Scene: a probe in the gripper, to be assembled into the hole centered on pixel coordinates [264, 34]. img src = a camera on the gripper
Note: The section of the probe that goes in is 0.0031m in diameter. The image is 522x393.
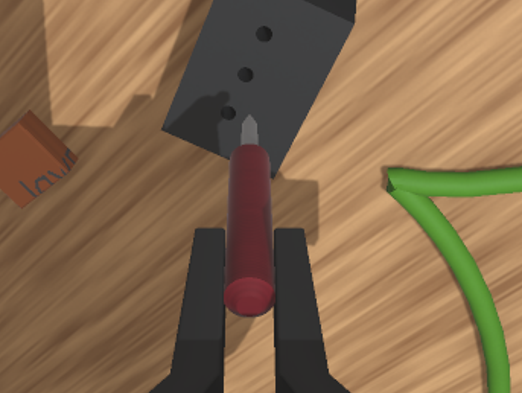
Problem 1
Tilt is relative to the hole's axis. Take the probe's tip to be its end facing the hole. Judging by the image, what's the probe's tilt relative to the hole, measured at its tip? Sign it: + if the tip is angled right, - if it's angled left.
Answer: -8°

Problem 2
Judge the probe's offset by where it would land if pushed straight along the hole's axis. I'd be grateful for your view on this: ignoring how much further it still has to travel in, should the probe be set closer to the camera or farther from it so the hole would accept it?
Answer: closer
